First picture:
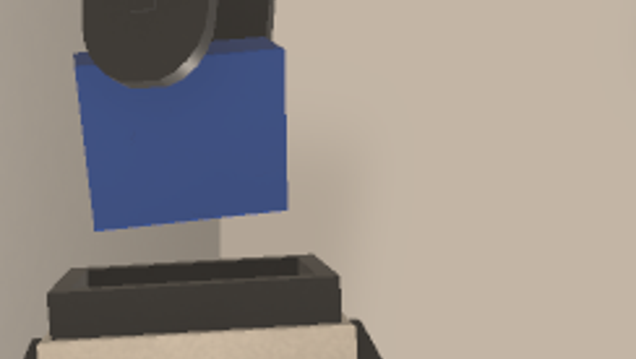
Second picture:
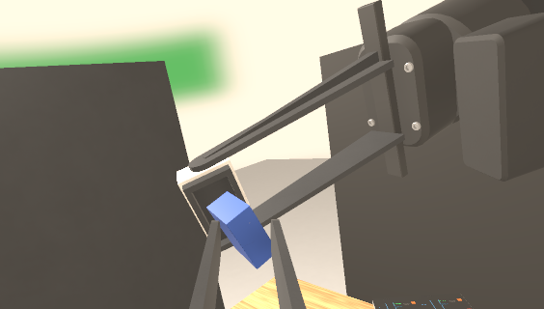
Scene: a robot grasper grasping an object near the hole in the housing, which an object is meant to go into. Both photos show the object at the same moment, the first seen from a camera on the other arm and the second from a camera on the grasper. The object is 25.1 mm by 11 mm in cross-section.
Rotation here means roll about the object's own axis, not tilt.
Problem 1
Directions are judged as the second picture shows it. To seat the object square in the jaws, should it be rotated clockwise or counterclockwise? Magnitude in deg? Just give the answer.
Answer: clockwise, 30 degrees

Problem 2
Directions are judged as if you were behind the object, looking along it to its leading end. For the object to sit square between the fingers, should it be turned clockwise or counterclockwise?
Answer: clockwise

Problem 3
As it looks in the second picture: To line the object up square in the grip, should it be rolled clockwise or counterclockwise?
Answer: clockwise

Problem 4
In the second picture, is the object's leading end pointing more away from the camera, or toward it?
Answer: away

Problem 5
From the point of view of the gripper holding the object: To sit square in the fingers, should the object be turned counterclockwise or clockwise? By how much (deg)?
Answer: clockwise, 30 degrees
